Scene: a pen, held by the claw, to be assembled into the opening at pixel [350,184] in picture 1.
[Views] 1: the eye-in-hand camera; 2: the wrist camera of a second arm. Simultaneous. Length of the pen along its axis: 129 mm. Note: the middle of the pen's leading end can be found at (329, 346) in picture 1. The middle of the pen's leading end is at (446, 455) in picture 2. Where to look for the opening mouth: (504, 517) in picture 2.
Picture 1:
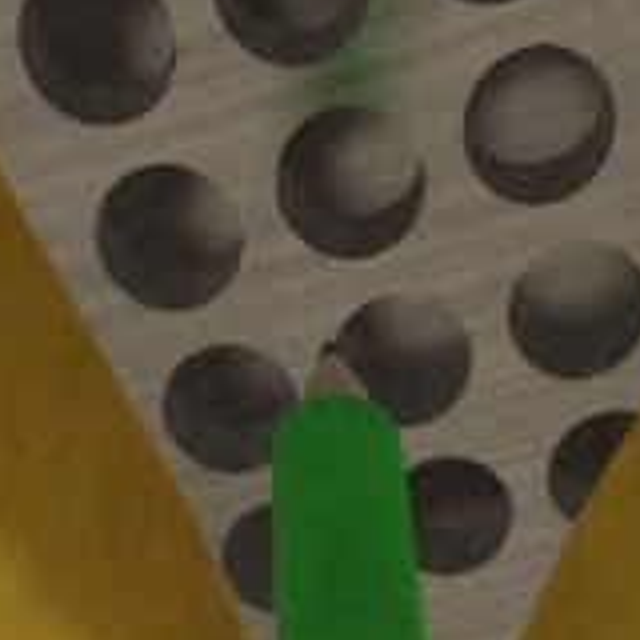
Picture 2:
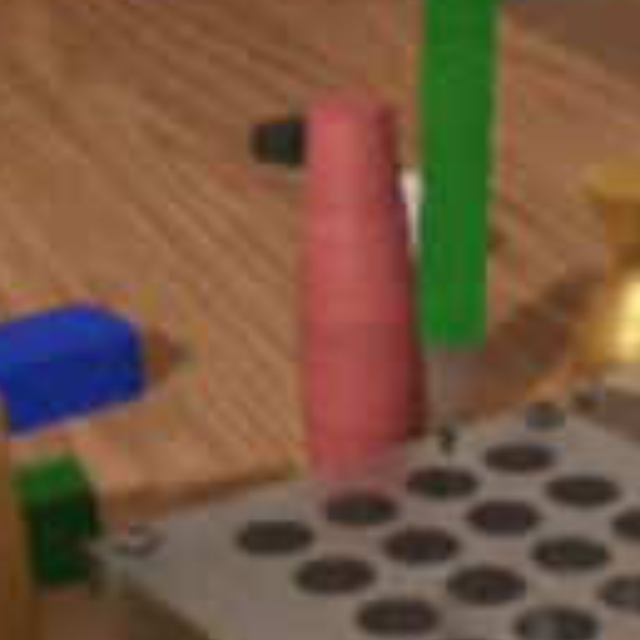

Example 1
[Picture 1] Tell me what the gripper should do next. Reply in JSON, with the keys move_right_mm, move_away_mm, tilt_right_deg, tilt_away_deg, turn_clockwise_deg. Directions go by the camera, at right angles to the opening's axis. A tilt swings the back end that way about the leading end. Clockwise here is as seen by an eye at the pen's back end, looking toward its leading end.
{"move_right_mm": 1.6, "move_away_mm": -7.7, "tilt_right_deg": -2, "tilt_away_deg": 2, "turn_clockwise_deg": 0}
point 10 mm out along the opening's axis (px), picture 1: (351, 242)
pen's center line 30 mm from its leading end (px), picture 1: (344, 554)
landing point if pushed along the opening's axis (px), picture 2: (447, 521)
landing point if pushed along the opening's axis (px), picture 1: (329, 287)

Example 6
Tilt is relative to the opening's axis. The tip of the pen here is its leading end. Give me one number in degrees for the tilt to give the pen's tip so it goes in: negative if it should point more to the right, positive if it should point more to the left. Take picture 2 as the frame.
-2°

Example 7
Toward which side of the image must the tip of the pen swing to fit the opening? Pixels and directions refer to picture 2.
Right
